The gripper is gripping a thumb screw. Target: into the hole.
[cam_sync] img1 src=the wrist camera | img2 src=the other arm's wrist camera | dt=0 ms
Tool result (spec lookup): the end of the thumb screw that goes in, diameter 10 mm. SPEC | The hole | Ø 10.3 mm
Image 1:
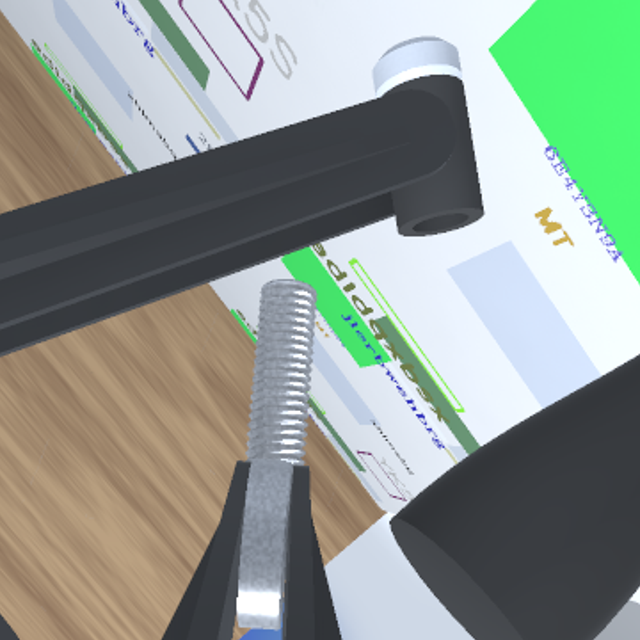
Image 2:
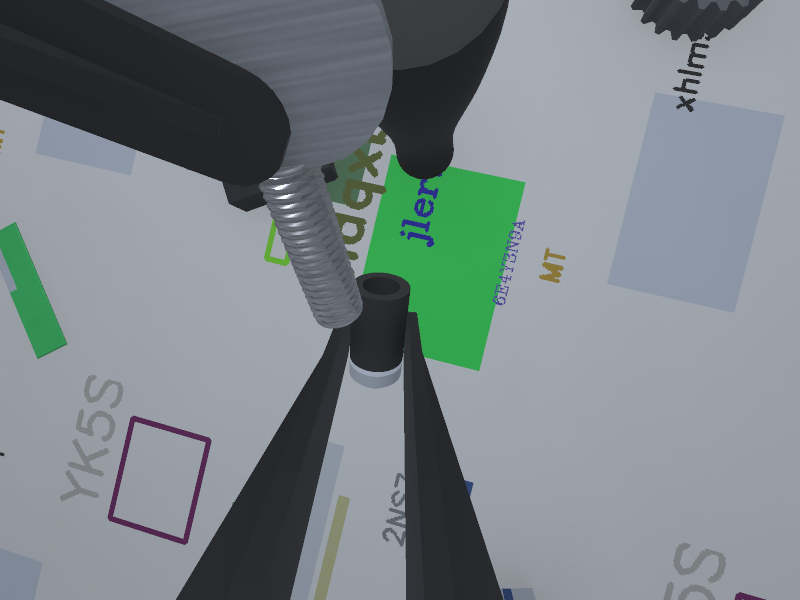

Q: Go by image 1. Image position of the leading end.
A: (289, 290)
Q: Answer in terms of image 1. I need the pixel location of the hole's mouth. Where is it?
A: (440, 223)
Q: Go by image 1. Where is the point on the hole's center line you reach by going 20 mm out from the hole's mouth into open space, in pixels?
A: (458, 331)
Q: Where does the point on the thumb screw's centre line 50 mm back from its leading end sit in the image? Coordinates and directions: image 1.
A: (264, 585)
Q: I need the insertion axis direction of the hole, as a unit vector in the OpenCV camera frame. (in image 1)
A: [-0.16, -0.99, 0.00]
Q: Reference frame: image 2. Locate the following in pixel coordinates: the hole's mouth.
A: (381, 285)
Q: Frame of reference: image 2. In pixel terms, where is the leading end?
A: (339, 311)
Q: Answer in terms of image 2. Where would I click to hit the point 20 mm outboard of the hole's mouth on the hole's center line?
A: (386, 214)
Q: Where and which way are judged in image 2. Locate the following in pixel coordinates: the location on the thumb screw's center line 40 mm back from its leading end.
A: (263, 101)
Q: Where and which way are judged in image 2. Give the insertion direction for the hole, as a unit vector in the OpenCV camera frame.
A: [-0.09, 0.86, 0.50]
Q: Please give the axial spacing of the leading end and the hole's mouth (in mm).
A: 9.4 mm
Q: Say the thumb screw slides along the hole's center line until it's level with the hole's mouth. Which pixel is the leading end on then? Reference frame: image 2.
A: (338, 349)
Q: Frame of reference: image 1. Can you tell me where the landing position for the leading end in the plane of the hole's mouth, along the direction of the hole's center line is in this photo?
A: (280, 236)
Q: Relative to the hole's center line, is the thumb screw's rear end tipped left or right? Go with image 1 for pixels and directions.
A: left
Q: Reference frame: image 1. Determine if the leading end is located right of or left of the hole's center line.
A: left
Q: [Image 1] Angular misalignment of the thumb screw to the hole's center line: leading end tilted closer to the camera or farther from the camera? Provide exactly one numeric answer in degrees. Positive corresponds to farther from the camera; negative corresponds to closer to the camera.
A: +16
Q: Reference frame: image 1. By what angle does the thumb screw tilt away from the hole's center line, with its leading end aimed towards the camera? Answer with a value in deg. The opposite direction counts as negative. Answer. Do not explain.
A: -16
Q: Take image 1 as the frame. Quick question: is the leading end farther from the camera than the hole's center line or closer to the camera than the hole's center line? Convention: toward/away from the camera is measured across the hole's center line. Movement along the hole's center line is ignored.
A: closer
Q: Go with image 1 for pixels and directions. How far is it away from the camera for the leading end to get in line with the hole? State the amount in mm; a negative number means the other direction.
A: +11.9
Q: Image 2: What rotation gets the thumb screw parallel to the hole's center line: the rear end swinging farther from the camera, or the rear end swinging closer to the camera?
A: farther
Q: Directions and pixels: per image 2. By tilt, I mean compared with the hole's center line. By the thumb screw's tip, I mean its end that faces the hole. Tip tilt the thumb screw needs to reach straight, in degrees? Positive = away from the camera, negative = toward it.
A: -13°
